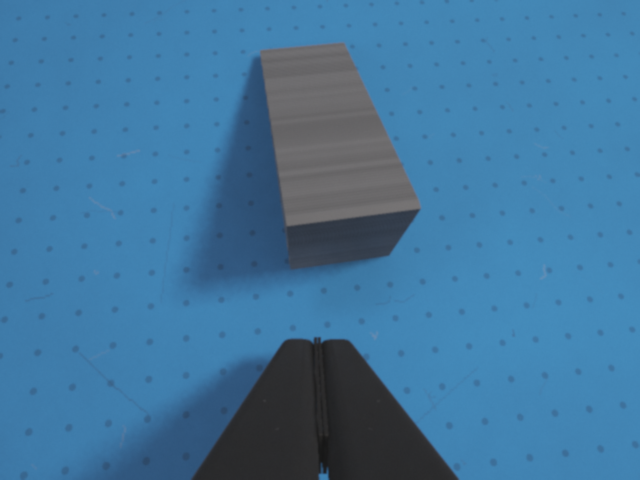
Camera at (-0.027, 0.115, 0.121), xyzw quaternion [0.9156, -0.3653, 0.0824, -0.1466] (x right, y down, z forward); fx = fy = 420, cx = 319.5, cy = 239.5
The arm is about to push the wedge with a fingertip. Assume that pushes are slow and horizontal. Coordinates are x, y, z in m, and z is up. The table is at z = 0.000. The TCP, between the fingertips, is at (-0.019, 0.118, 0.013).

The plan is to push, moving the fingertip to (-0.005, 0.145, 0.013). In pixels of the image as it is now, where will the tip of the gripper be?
(285, 241)

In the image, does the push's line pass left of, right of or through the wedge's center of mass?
Left of it

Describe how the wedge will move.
It slides, and turns clockwise by about 5° (seen from above).

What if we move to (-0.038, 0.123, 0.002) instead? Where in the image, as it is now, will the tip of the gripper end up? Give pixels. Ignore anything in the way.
(250, 391)

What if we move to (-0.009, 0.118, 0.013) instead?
(343, 324)
